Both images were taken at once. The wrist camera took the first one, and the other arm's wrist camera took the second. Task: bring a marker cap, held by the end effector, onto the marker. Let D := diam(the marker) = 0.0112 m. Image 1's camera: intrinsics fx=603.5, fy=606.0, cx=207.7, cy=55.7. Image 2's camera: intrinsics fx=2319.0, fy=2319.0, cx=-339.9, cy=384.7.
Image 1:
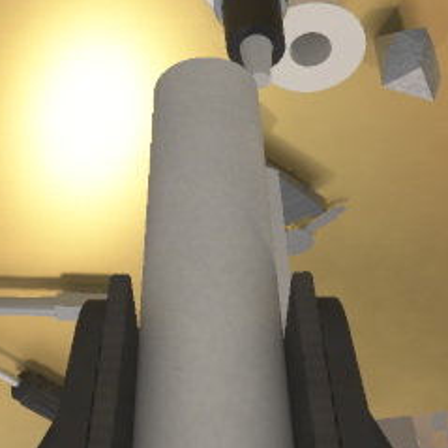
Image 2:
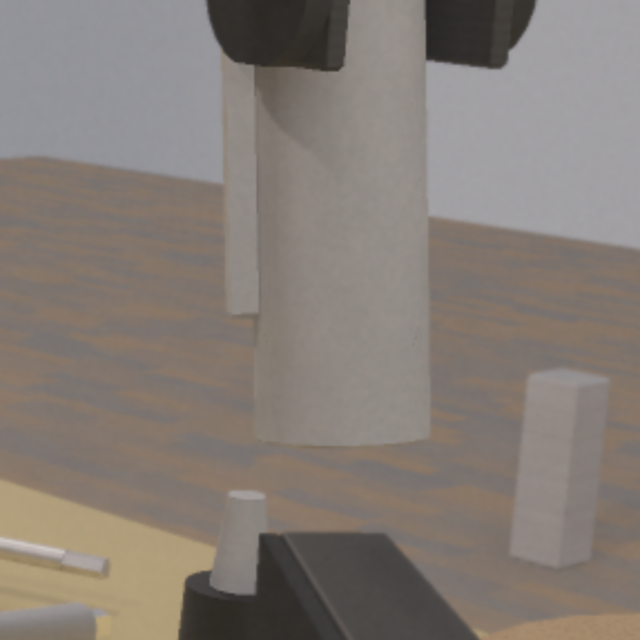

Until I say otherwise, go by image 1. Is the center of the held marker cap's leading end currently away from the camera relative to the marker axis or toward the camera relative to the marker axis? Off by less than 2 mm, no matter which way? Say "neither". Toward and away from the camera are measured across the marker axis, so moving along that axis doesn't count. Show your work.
Image 1: leading end at x=205, y=92, marker at x=259, y=80
Image 2: leading end at x=342, y=438, marker at x=246, y=494
Let g be the gap along the axis, d the offset away from image 1's camera, and s the offset to the right in image 1
s ≈ -8.4 mm
In image 1 it looks 0.8 mm out along the axis: 0.63 g + 0.77 d + 0.05 s = 0.8
In image 2 it looks 6.0 mm out along the axis: 0.97 g + 0.19 d - 0.16 s = 6.0
Solving: g = 5.3 mm, d = -2.8 mm
Answer: Toward

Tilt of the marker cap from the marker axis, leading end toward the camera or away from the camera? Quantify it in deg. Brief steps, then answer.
If it were straight, the marker cap would be seen about 40° from end-on
It's seen about 48° from end-on
Its rear end leans 48 - 40 = 8° away from the camera, so its leading end points toward the camera
Answer: Toward, 8°
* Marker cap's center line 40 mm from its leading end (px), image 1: x=211, y=384
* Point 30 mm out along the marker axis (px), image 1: x=278, y=239
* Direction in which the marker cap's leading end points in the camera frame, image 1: [-0.02, -0.70, 0.71]
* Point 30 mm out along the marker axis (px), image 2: x=272, y=172
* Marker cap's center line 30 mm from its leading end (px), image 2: x=337, y=113
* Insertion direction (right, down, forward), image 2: [-0.02, 0.98, 0.22]
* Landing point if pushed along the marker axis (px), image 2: x=337, y=493
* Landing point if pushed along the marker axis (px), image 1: x=205, y=70
